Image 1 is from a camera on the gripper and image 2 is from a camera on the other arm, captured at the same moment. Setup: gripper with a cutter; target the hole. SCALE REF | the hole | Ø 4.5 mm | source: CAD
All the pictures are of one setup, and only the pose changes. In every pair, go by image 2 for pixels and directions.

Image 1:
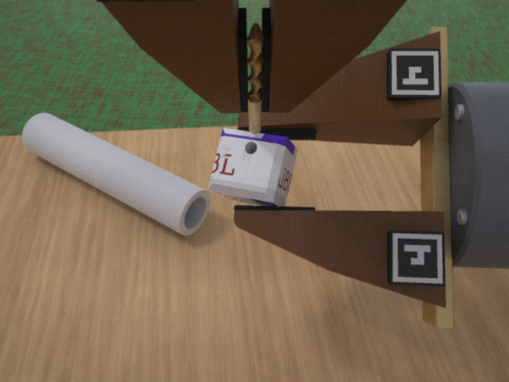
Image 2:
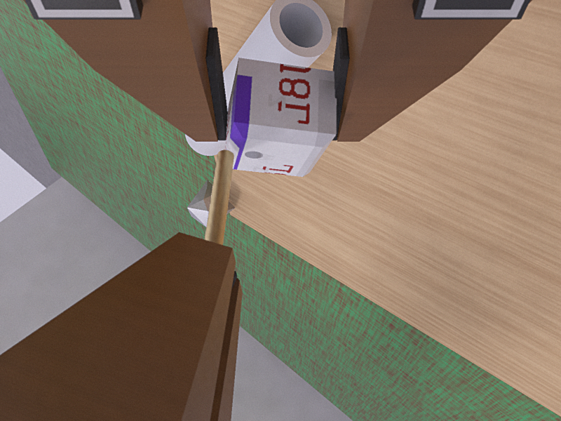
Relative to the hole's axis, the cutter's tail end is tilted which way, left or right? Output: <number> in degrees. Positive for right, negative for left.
-2
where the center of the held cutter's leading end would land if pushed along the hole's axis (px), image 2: (226, 151)

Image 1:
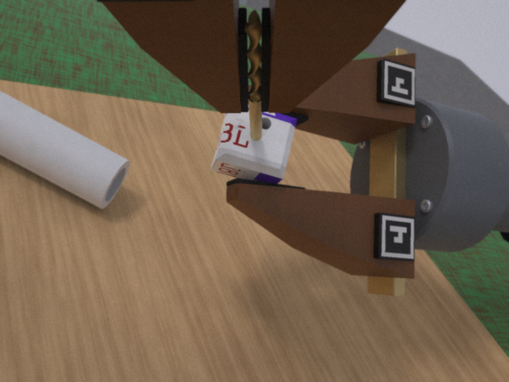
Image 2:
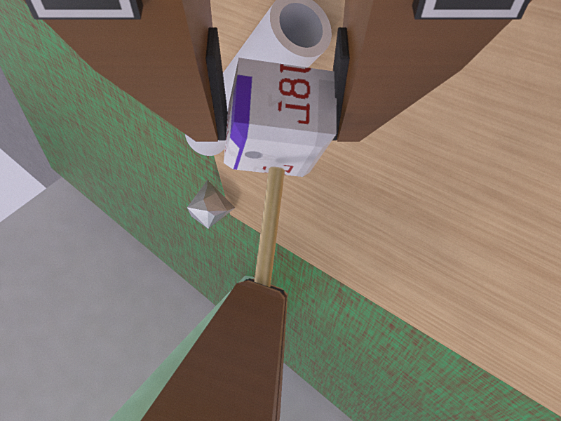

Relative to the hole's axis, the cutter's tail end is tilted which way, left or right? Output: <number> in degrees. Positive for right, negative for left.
-4
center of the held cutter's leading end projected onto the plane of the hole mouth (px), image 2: (277, 161)

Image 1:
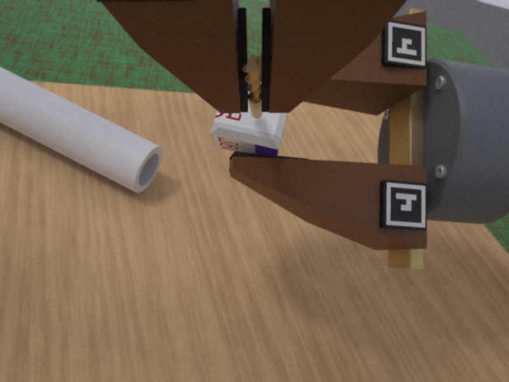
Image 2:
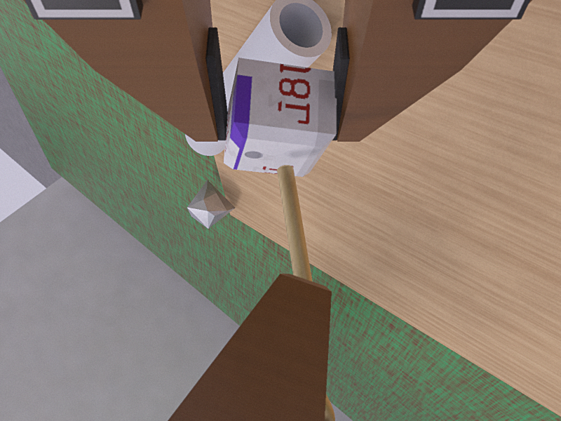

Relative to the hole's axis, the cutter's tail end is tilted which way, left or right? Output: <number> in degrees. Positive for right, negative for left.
11
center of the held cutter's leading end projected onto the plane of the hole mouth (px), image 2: (285, 156)

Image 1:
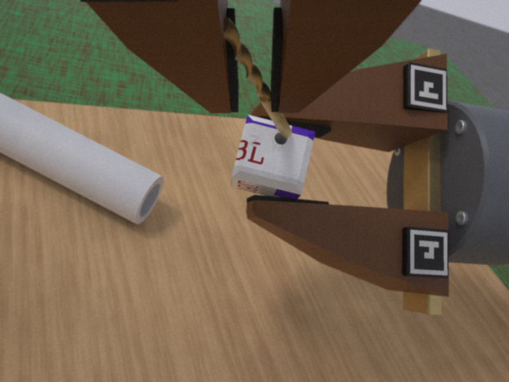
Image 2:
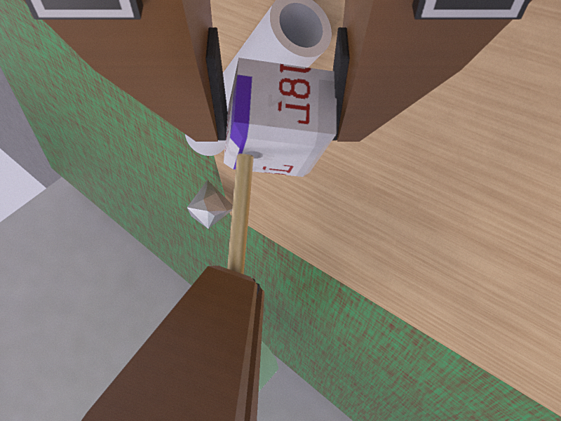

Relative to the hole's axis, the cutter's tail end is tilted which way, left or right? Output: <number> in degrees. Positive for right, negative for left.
-1
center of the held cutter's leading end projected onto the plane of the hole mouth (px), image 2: (245, 151)

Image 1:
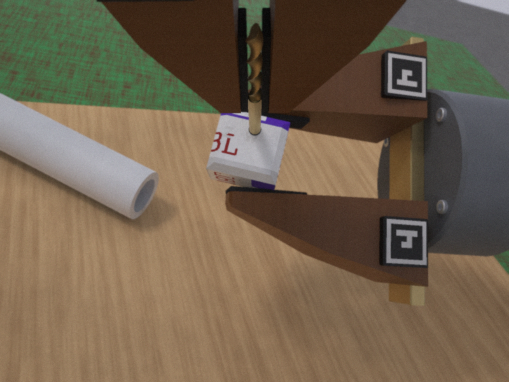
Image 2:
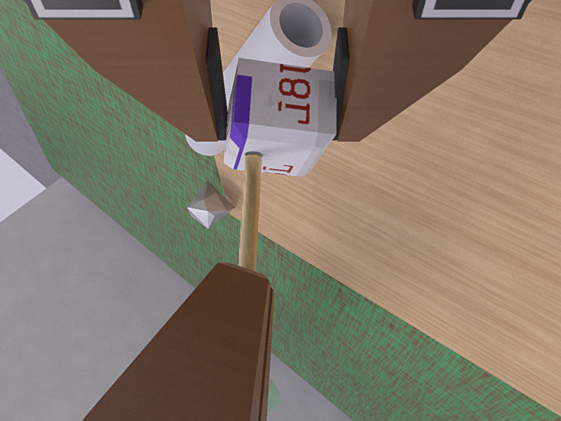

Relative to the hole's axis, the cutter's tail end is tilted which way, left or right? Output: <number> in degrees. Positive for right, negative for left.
0
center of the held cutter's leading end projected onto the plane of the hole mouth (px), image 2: (253, 154)

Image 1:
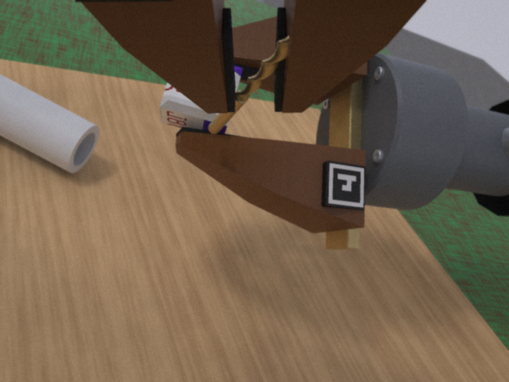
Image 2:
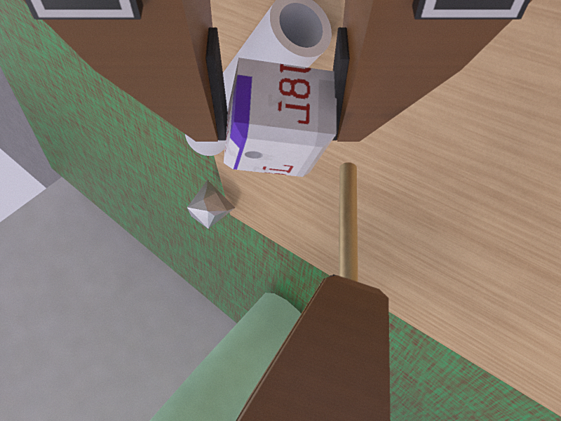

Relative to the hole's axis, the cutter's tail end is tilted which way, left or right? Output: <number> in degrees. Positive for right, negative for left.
-1
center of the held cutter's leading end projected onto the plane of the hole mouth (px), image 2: (348, 153)
